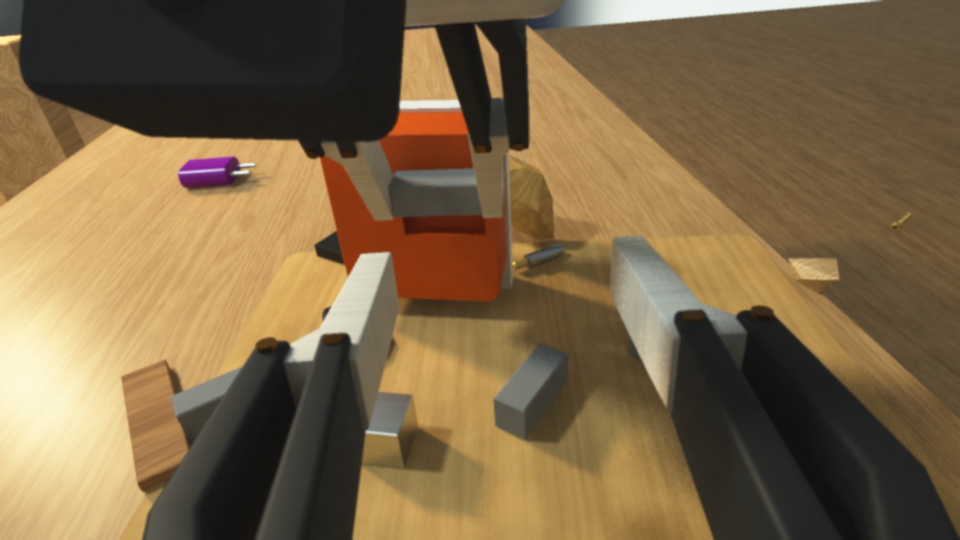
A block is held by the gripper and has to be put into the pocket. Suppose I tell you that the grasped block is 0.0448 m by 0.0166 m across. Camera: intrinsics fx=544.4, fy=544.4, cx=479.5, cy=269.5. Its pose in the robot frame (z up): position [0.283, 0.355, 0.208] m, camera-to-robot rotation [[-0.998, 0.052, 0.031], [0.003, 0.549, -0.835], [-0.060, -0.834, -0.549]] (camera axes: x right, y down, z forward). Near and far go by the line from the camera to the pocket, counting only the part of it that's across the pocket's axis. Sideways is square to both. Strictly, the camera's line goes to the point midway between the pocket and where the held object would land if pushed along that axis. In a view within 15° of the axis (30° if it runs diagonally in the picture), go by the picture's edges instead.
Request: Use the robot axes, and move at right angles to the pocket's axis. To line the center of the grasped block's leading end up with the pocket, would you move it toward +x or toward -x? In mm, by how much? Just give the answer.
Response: 2.2 mm +x
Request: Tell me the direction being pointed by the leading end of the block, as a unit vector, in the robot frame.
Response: [-0.09, -1.00, 0.00]
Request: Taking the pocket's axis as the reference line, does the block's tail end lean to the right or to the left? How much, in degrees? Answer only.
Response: 3° right
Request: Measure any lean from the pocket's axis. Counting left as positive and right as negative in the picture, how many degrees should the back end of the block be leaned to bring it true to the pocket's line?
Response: 3°
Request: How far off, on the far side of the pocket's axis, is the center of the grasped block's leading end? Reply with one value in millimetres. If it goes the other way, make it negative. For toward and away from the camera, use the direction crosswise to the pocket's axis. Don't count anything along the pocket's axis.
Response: -22.3
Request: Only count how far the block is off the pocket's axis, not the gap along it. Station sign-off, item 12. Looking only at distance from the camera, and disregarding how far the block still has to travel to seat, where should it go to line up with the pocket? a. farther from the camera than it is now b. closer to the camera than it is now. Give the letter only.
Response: a
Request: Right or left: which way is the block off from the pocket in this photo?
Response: It's off to the left.
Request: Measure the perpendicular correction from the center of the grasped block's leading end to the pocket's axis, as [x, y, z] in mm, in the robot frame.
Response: [2.2, -0.3, -24.0]
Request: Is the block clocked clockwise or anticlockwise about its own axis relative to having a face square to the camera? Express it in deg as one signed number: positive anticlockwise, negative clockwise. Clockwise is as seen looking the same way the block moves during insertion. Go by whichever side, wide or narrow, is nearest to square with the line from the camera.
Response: 24
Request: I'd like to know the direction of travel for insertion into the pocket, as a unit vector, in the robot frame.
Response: [-0.15, -0.99, 0.00]
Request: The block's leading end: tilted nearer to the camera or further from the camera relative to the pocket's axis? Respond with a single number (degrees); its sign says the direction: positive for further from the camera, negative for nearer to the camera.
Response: 2
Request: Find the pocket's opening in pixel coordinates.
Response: (443, 221)
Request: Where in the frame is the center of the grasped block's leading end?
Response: (441, 184)
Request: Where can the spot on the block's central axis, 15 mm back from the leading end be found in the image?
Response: (437, 196)
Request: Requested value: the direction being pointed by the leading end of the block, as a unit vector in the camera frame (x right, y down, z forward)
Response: [0.09, -0.55, 0.83]
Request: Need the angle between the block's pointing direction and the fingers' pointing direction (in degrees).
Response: 61
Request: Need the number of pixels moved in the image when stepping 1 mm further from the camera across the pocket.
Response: 1.6
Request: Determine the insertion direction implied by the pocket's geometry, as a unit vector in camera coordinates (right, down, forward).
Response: [0.15, -0.55, 0.82]
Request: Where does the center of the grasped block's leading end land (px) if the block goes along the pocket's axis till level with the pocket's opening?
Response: (443, 181)
